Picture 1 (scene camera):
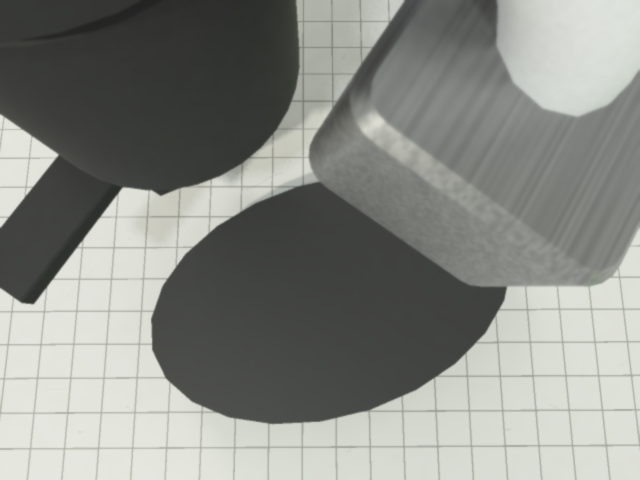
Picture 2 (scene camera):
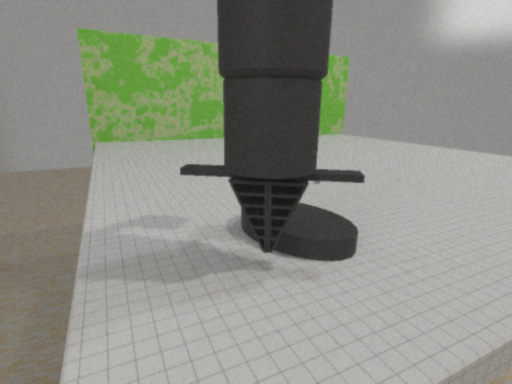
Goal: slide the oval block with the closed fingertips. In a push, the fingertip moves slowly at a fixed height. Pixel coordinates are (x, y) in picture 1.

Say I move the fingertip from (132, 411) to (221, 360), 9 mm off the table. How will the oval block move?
It slides along with almost no turn.
